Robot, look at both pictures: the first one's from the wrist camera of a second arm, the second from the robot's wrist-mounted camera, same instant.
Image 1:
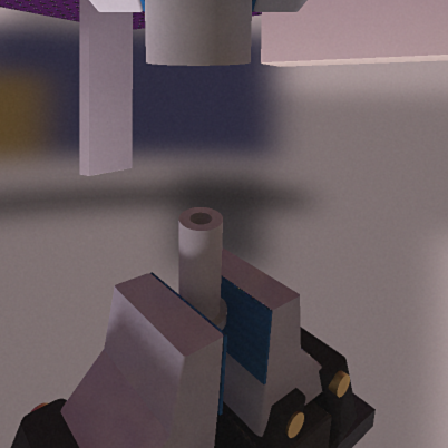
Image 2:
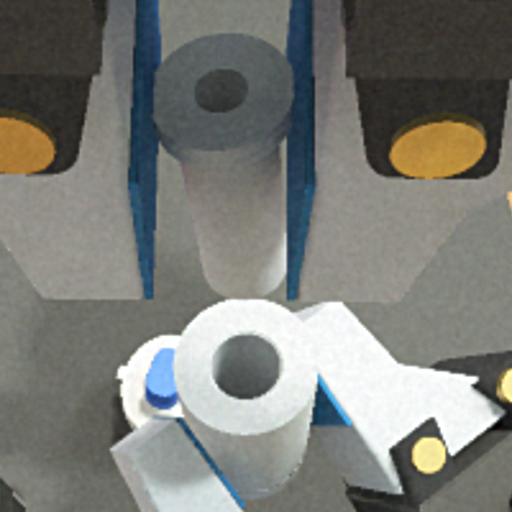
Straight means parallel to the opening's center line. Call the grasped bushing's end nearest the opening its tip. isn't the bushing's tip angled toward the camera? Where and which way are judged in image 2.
yes

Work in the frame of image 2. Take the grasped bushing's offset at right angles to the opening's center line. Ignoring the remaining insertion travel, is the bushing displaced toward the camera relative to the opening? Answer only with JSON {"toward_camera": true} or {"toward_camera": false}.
{"toward_camera": true}

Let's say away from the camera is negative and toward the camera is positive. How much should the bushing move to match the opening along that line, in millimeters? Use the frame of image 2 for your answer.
-1 mm

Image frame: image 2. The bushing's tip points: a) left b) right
b
